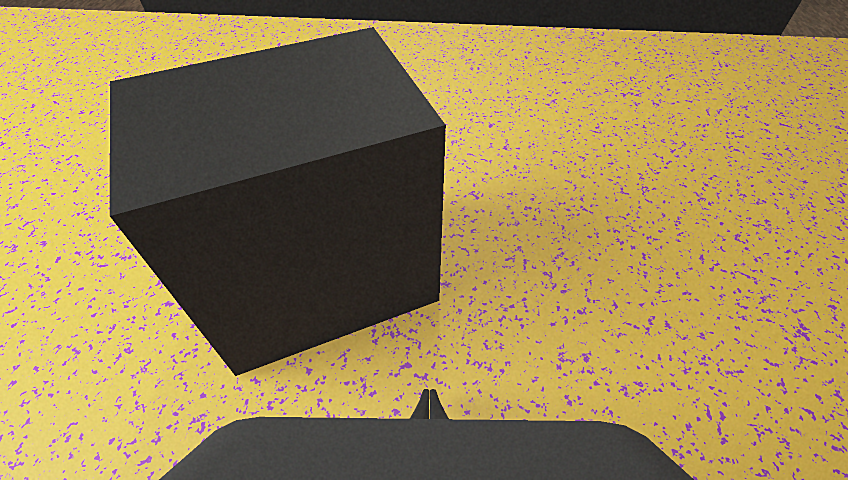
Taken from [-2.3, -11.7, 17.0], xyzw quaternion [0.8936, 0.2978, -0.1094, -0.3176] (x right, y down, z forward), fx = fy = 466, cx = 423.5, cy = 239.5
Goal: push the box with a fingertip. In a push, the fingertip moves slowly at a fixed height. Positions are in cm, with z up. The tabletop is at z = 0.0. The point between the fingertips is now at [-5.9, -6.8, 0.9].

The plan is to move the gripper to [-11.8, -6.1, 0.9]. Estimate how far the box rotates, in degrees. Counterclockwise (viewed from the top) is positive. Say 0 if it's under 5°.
-9
